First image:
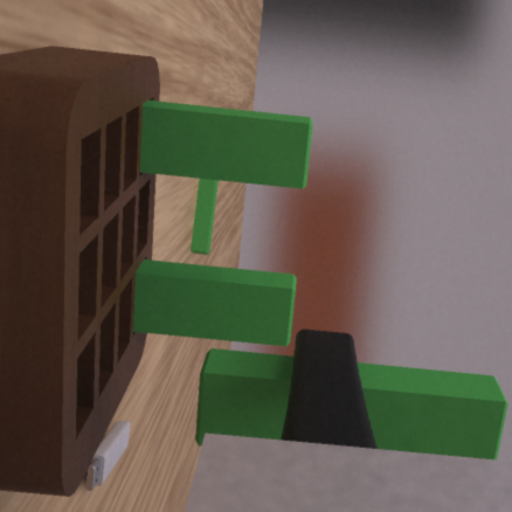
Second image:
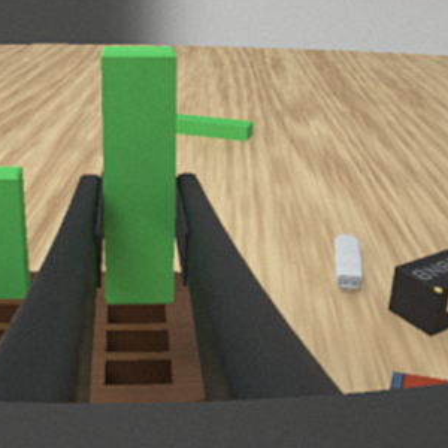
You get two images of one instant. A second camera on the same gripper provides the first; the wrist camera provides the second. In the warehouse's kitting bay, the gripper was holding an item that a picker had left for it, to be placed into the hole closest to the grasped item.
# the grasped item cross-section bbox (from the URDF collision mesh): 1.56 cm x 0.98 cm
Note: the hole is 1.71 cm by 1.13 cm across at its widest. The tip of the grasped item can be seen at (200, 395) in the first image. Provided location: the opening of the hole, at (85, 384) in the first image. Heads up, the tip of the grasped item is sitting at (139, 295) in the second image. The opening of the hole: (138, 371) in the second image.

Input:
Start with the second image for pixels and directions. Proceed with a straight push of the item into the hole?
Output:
Yes. It's lined up and straight, so push it straight in.

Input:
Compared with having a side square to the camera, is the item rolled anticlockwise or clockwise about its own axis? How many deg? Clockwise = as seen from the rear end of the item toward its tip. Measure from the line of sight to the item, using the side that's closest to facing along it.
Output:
anticlockwise, 1°
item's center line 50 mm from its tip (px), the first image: (455, 419)
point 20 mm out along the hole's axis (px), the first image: (189, 394)
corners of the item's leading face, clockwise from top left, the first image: (206, 353), (201, 415), (195, 439), (199, 373)
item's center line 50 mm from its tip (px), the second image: (138, 87)
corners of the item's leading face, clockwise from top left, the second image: (109, 287), (167, 286), (169, 303), (109, 303)
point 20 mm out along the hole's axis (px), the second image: (138, 303)
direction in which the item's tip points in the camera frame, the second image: [0.01, 0.96, 0.29]
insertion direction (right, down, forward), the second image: [0.01, 0.96, 0.29]
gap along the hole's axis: 22.2 mm
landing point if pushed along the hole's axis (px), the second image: (139, 371)
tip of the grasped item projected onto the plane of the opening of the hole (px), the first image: (86, 384)
